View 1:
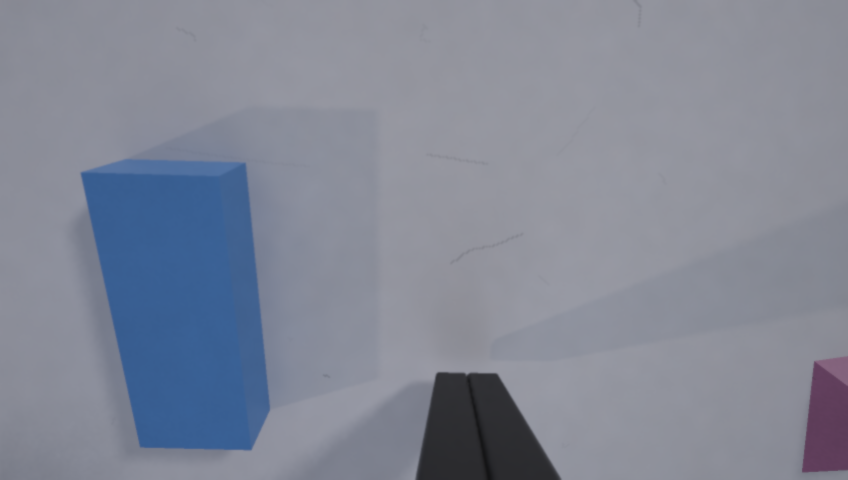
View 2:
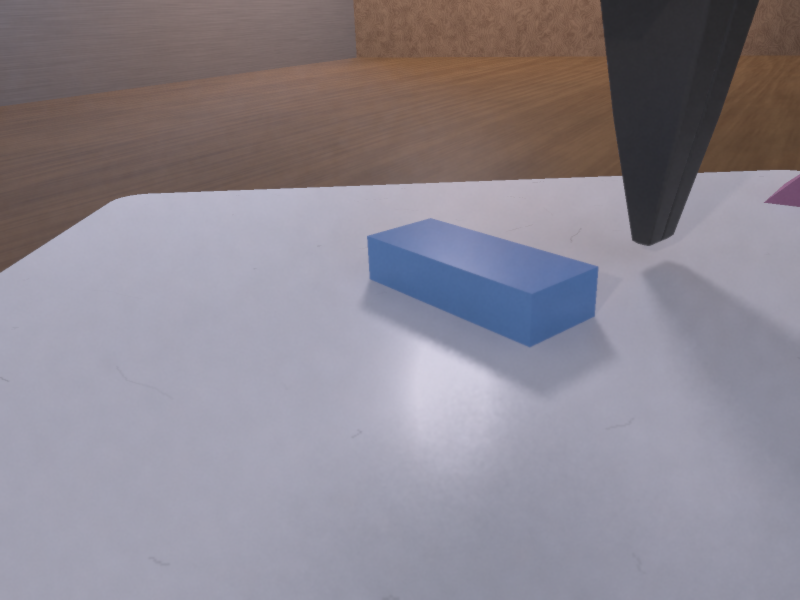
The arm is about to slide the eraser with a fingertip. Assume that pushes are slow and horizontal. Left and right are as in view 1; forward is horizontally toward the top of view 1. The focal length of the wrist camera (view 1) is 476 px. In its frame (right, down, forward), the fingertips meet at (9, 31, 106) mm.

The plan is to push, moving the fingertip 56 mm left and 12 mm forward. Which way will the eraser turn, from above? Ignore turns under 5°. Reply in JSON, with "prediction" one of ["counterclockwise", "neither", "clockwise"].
{"prediction": "clockwise"}
